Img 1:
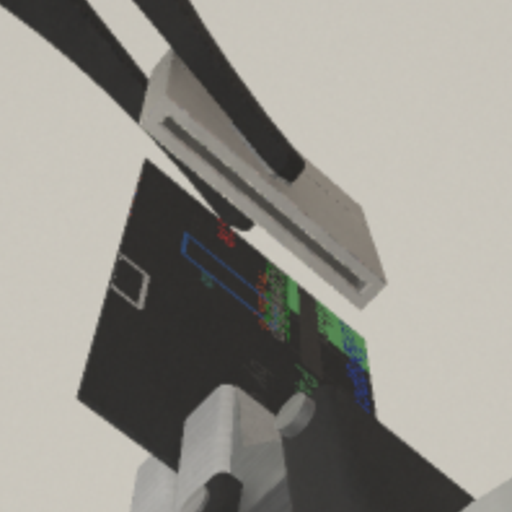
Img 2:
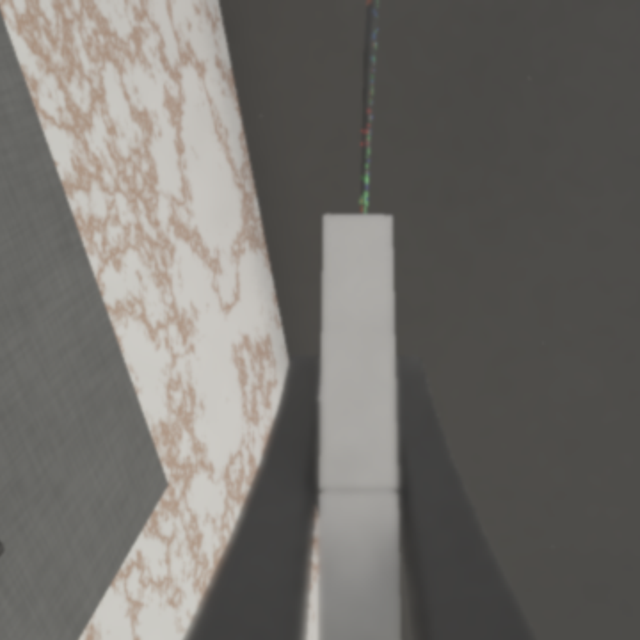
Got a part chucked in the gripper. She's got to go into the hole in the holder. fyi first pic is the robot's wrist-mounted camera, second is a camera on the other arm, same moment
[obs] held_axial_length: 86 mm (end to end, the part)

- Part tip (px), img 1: (258, 252)
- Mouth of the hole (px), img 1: (267, 207)
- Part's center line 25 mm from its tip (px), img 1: (256, 311)
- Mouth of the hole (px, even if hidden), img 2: (355, 326)
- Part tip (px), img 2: (363, 170)
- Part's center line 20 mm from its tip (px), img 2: (369, 79)
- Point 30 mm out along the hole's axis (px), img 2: (355, 172)
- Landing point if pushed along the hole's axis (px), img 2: (364, 319)
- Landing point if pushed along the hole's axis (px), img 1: (254, 204)
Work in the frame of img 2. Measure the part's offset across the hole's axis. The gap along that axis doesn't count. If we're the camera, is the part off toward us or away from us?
toward us
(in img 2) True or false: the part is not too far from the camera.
True
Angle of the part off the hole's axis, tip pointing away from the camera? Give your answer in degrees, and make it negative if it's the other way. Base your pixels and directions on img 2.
0
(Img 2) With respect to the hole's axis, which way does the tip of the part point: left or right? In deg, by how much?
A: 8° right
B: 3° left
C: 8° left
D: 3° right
B
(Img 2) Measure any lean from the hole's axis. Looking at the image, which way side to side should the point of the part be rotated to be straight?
Right
